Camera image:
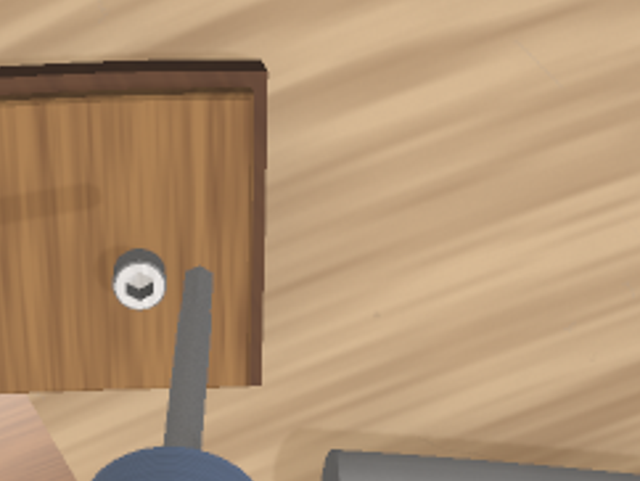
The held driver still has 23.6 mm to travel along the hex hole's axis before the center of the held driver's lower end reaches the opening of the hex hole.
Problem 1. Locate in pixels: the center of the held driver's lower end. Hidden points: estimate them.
(199, 278)
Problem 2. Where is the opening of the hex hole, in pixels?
(139, 286)
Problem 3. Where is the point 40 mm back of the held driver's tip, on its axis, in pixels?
(180, 466)
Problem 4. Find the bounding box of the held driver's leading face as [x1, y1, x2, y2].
[185, 265, 213, 290]
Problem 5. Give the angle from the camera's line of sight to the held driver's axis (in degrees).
32 degrees
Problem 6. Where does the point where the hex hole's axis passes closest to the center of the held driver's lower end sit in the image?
(141, 347)
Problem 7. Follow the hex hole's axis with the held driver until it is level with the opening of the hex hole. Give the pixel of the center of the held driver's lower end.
(191, 224)
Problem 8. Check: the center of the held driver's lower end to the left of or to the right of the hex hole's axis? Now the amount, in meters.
right, 0.0088 m
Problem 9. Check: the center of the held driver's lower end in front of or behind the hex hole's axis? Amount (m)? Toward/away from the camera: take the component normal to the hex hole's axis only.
in front, 0.0100 m
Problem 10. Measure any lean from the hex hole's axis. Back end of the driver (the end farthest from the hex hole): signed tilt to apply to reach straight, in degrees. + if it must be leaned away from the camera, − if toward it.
-10°
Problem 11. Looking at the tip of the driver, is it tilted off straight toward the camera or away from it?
Toward
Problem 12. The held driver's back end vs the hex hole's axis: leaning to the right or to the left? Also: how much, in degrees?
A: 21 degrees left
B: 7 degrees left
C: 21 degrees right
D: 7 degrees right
B
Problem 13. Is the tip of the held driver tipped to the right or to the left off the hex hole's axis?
right
